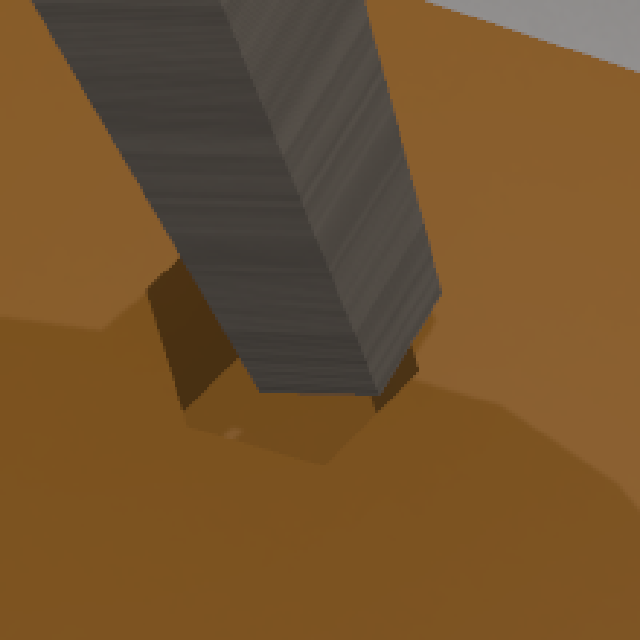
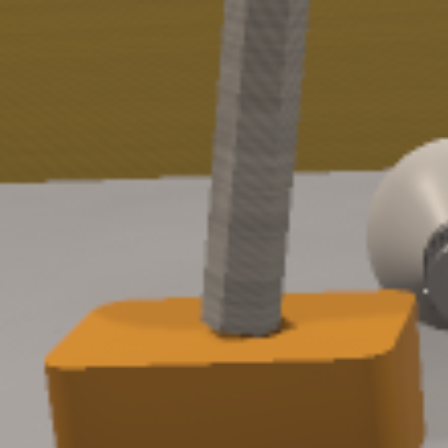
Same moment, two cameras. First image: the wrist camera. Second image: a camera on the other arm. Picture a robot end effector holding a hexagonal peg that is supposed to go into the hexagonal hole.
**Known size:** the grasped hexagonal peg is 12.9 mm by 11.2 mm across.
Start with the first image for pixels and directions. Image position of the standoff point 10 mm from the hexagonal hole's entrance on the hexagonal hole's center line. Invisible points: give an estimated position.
(283, 259)

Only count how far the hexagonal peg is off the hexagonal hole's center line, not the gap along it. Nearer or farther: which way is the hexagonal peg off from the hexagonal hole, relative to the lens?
Farther

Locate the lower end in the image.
(322, 290)

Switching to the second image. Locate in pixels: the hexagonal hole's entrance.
(252, 328)

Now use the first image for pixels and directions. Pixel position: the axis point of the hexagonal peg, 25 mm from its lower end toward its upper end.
(218, 44)

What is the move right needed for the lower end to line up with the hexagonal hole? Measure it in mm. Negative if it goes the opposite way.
-2.0

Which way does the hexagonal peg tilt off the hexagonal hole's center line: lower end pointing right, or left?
Right

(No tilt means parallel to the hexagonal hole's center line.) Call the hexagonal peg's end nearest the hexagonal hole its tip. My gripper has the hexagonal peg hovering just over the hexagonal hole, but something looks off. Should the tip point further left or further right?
Further left.

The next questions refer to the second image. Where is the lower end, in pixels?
(240, 324)

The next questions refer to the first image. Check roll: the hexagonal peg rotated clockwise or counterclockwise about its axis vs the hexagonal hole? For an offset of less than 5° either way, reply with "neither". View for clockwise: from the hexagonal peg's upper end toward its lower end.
Counterclockwise

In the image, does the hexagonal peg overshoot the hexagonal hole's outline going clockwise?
No.

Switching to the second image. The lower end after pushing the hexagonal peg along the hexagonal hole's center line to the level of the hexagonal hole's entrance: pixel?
(240, 332)

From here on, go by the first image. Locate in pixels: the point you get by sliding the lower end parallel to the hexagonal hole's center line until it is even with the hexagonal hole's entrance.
(322, 299)

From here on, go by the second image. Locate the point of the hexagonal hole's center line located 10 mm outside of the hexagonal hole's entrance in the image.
(246, 268)

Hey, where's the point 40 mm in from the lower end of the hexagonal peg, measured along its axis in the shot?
(260, 76)

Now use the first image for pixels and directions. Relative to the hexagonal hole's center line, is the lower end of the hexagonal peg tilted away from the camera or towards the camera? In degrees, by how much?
Towards, 1°

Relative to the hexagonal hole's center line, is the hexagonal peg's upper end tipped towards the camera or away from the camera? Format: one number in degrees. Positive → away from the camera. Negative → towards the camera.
1

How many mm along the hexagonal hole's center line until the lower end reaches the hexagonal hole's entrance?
1.3 mm

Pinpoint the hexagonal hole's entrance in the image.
(284, 331)

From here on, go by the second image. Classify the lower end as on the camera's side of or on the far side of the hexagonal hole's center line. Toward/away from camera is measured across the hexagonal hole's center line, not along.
Camera's side

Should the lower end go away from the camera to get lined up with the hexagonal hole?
Yes
